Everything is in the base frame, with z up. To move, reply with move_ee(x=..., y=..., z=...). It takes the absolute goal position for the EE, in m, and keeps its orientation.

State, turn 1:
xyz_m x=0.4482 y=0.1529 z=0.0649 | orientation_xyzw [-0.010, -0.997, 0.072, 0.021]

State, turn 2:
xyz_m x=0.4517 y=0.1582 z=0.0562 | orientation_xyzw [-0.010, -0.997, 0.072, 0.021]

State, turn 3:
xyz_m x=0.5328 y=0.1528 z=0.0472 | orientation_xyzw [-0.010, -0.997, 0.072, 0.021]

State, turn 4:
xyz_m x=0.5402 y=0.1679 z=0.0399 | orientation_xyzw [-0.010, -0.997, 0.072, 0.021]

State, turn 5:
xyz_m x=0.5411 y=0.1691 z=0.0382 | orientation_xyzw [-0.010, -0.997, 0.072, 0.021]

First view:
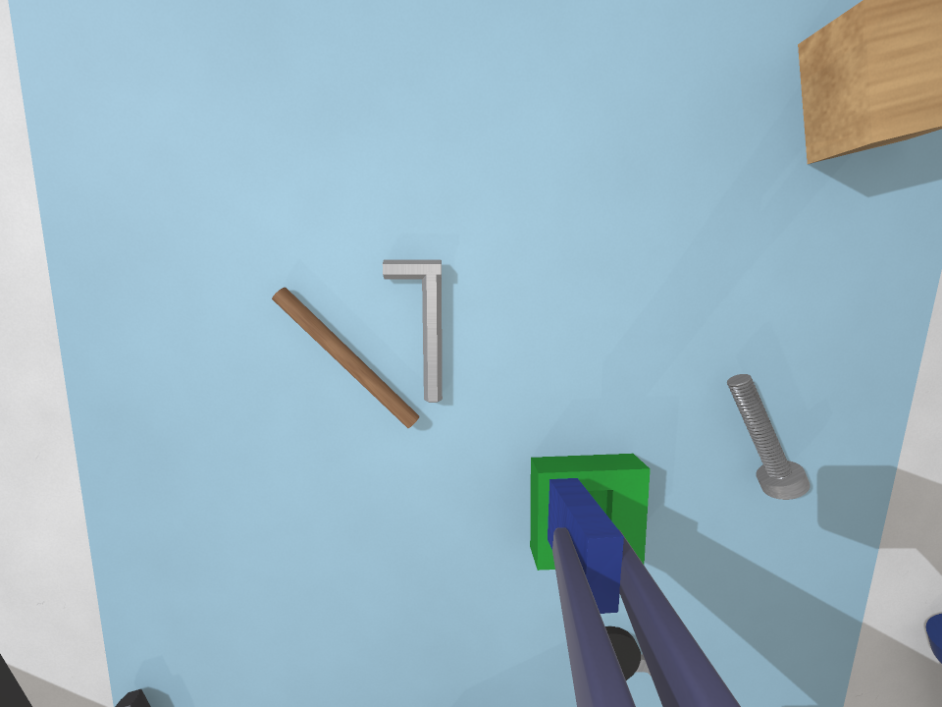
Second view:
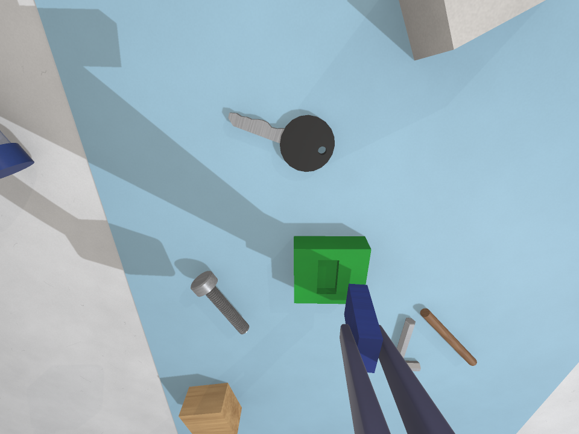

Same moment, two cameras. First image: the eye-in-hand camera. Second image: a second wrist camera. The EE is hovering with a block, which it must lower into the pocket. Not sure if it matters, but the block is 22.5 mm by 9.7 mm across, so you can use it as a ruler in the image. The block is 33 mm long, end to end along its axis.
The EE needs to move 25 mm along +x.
move_ee(x=0.5661, y=0.1691, z=0.0382)

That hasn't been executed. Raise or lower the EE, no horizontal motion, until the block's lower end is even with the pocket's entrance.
move_ee(x=0.5411, y=0.1691, z=0.0313)

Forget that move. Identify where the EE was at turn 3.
x=0.5328 y=0.1528 z=0.0472
